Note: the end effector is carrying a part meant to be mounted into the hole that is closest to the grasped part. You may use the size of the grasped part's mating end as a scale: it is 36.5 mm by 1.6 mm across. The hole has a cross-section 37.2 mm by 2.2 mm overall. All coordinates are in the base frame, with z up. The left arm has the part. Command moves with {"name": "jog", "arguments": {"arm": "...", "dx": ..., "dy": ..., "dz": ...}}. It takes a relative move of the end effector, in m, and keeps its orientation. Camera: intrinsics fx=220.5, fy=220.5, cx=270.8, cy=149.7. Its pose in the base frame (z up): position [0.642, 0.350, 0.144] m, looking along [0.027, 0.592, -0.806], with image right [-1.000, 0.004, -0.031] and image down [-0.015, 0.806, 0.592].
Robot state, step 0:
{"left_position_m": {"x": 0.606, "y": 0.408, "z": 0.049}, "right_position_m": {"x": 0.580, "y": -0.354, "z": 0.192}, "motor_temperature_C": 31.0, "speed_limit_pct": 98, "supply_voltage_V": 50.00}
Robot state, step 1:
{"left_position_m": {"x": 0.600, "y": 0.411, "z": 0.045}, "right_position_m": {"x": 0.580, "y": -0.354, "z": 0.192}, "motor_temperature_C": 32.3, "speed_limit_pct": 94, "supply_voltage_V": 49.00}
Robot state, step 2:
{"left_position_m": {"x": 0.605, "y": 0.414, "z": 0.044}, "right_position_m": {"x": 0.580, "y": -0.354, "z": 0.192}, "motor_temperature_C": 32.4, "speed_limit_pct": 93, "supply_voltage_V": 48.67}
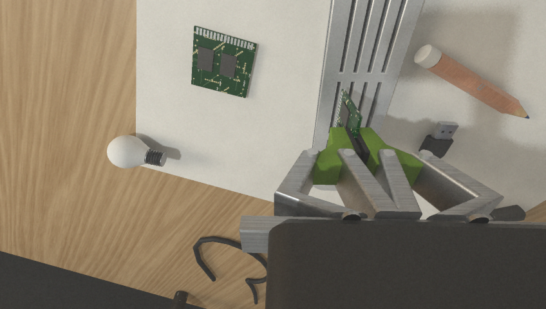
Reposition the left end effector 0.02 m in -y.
{"name": "jog", "arguments": {"arm": "left", "dx": 0.000, "dy": -0.020, "dz": 0.000}}
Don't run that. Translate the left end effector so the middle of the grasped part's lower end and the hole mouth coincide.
{"name": "jog", "arguments": {"arm": "left", "dx": 0.000, "dy": 0.000, "dz": -0.010}}
